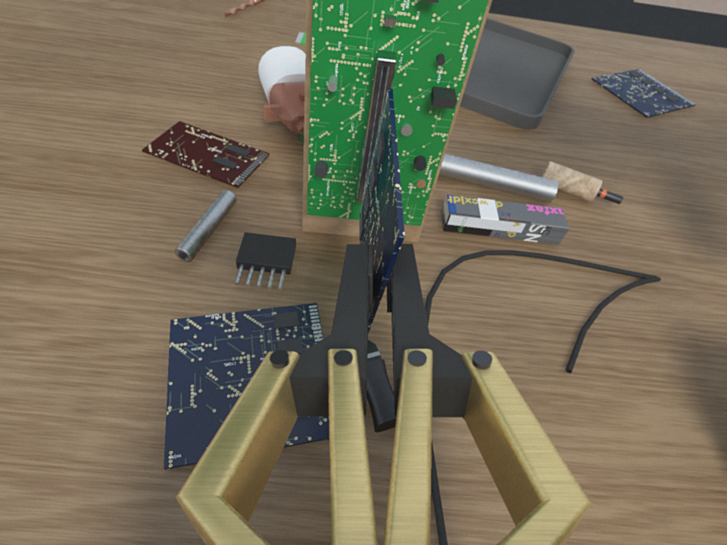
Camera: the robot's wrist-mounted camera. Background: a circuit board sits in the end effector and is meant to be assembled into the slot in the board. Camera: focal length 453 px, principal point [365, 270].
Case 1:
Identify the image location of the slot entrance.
[374, 142]
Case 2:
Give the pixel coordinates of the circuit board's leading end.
[373, 158]
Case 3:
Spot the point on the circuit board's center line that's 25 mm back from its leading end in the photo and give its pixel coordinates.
[375, 205]
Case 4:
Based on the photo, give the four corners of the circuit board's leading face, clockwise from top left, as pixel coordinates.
[387, 90], [392, 91], [363, 210], [360, 209]
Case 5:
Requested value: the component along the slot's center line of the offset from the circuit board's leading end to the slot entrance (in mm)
10.9
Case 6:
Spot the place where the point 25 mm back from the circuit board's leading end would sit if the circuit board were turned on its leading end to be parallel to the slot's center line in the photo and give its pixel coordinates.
[373, 200]
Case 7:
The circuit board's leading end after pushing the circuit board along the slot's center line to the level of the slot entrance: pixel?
[374, 142]
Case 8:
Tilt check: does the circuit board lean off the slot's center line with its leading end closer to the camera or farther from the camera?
closer
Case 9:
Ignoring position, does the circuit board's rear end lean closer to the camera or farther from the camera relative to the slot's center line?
farther
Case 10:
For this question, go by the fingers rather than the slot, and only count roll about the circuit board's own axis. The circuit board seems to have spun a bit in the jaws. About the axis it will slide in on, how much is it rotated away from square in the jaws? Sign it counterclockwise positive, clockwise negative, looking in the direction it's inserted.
-11°
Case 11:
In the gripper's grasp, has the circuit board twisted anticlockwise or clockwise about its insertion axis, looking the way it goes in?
Clockwise
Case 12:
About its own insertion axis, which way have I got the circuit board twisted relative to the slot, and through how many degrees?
Clockwise, through 3 degrees.
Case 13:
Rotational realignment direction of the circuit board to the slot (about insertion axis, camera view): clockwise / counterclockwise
counterclockwise
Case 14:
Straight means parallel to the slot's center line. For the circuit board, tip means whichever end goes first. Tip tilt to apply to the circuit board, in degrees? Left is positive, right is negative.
-2°
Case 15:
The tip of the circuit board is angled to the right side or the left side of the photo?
It is angled to the left side.
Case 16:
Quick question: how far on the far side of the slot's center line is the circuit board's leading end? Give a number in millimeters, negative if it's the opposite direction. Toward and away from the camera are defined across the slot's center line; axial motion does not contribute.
0.1
